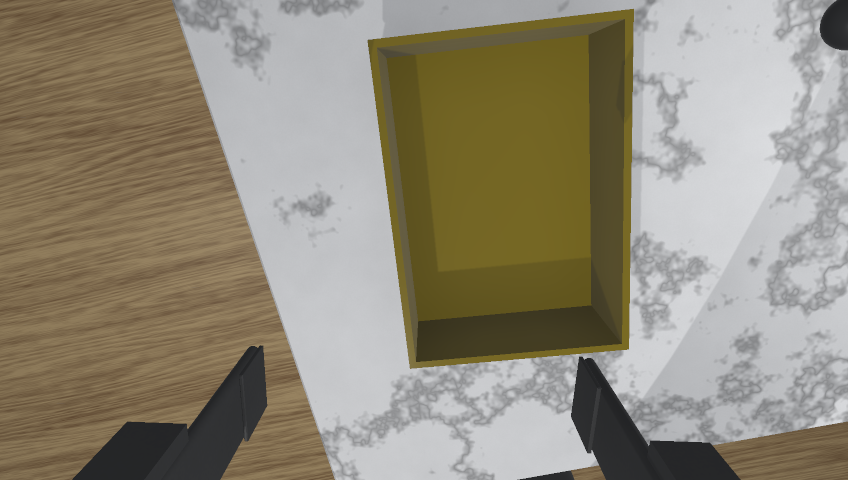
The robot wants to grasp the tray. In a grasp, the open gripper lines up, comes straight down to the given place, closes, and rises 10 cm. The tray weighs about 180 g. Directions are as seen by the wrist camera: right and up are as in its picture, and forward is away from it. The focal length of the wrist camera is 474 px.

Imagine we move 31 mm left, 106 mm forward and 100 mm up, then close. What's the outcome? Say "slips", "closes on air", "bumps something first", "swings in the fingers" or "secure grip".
secure grip

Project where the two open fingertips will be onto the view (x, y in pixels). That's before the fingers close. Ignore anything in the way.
(273, 143) and (459, 149)

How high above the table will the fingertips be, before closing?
31 mm

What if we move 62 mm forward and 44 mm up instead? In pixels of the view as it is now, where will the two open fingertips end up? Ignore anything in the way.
(309, 243) and (532, 251)

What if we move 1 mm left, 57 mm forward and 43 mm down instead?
(304, 433) and (532, 441)

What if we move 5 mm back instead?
(260, 380) and (579, 391)

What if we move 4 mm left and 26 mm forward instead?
(276, 357) and (543, 366)

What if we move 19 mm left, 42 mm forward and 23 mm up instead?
(252, 292) and (497, 301)

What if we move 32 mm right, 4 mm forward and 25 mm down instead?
(362, 445) and (664, 456)

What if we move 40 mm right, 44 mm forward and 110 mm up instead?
(392, 90) and (634, 98)
